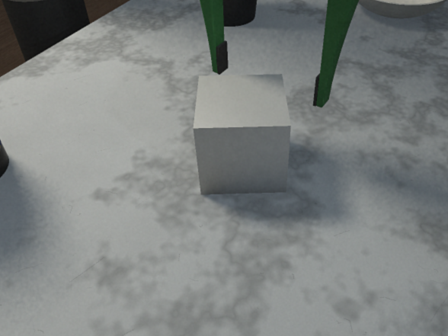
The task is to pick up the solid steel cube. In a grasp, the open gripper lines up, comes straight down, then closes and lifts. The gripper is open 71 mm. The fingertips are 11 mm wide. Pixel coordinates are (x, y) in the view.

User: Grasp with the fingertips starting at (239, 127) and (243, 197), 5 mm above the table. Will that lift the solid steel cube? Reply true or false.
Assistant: true
